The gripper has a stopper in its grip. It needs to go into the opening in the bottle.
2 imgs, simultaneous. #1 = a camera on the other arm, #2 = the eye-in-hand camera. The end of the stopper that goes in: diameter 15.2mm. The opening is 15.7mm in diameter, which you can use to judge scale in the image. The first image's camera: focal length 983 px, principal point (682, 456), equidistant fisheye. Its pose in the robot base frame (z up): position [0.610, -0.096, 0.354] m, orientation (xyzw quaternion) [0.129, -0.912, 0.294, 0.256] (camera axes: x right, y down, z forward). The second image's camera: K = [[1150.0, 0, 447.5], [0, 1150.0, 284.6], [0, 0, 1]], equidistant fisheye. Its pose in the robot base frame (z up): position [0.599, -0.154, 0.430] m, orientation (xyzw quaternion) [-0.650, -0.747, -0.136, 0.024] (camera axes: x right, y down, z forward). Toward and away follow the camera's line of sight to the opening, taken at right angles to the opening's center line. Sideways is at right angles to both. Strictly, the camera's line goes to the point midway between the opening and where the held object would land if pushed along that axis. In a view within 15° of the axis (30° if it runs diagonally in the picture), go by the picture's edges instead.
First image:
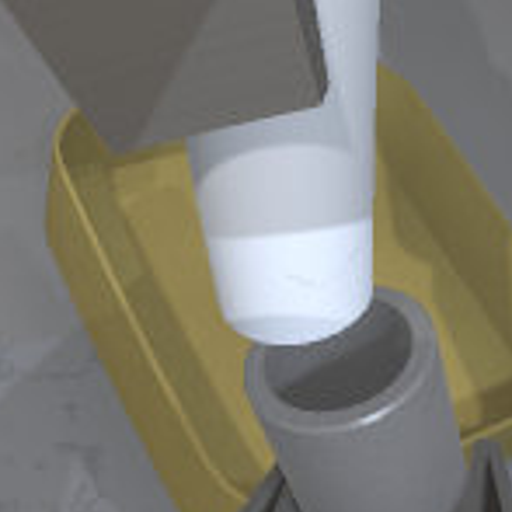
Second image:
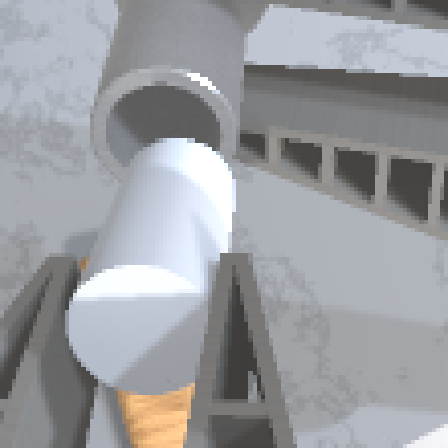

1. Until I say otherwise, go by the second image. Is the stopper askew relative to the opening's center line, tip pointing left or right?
Right
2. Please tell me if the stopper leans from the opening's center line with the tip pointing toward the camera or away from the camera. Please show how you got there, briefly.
If it were straight, the stopper would be seen about 36° from end-on
It's seen about 28° from end-on
Its tail end leans 36 - 28 = 8° toward the camera, so its tip points away from the camera
So: Away
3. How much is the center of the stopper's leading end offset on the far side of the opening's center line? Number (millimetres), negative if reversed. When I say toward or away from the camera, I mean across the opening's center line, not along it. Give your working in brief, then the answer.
The second image: tip at (178, 189), opening at (162, 134)
The first image: tip at (295, 288), opening at (337, 351)
Let g be the gap along the axis, d the offset away from the second image's camera, and s the offset to the right in the second image
s ≈ 3.2 mm
In the second image it looks 6.5 mm out along the axis: 0.56 g + 0.83 d - 0.02 s = 6.5
In the first image it looks -1.8 mm across the axis (right is positive): -0.84 d - 0.55 s = -1.8
Solving: g = 11.7 mm, d = 0.0 mm
So: 0.0
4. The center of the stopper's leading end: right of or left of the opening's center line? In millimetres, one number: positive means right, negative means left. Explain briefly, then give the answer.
Tip at (178, 189), opening at (162, 134)
Gap along the axis ≈ 11.7 mm
Pushed straight in, it lands at (186, 138)
Its miss has a component of 23.8 px right
Scale that way ≈ 7.4 px/mm
Offset = 23.8 / 7.4 = 3.2 mm
So: 3.2
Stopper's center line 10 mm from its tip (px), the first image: (286, 199)
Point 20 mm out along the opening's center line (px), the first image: (287, 193)
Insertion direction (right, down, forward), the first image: [-0.03, 0.60, 0.80]
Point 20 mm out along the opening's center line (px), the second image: (147, 226)
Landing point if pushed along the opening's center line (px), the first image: (325, 375)
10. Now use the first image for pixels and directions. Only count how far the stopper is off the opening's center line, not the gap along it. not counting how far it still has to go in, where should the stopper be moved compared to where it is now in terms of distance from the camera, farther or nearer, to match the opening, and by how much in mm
farther, 2.6 mm
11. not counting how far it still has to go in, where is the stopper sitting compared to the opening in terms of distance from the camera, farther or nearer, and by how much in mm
nearer, 2.6 mm
